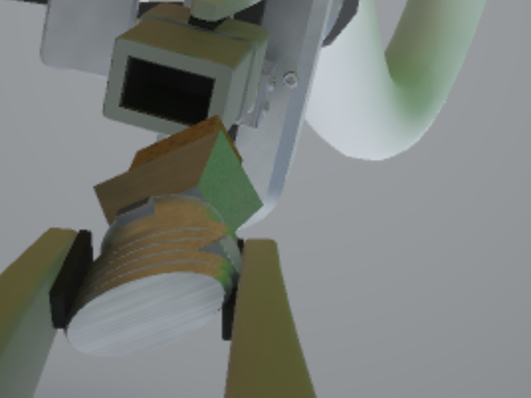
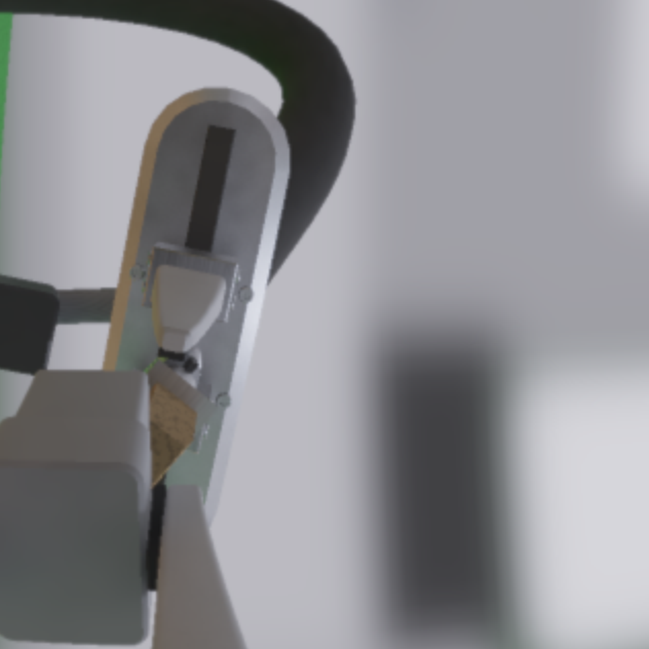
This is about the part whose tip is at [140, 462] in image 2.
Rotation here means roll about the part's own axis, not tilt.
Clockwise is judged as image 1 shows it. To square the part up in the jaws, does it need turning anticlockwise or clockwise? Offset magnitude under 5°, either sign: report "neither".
clockwise
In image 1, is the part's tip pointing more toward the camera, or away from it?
away
